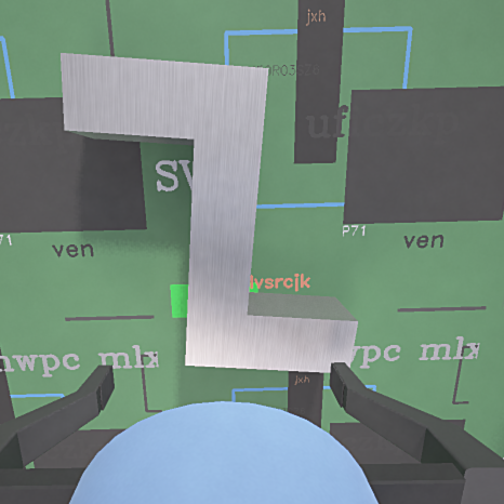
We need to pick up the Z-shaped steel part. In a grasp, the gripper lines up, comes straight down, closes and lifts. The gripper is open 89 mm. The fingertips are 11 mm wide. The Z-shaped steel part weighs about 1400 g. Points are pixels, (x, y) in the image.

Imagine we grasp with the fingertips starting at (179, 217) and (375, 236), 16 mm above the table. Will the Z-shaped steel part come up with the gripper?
Yes.
